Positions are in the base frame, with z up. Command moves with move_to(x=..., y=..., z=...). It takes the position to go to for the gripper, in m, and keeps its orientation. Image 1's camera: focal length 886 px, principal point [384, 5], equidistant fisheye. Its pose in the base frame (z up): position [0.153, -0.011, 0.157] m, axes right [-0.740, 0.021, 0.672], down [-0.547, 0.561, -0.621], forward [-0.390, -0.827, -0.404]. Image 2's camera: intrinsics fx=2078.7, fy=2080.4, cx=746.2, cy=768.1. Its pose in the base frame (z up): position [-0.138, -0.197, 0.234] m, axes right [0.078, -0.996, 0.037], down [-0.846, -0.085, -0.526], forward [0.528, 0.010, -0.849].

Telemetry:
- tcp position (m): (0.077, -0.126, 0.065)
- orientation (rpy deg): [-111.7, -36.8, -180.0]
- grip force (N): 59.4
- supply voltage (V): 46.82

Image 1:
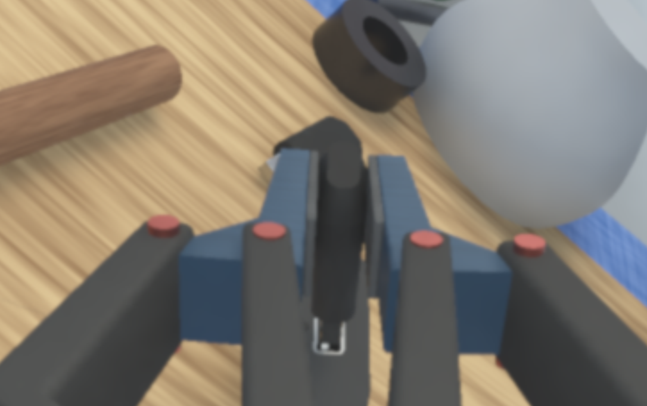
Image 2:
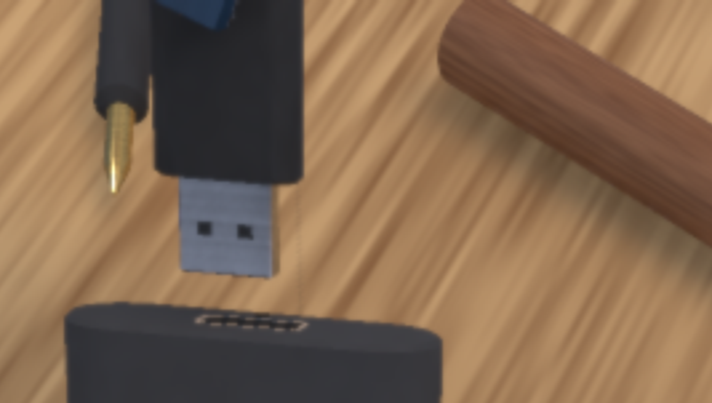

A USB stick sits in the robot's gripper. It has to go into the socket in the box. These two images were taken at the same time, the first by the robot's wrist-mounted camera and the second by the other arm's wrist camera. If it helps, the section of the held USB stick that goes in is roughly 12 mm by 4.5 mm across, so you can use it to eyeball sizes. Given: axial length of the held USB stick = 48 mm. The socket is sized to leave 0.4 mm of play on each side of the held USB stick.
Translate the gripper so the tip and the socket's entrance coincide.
move_to(x=0.073, y=-0.129, z=0.060)
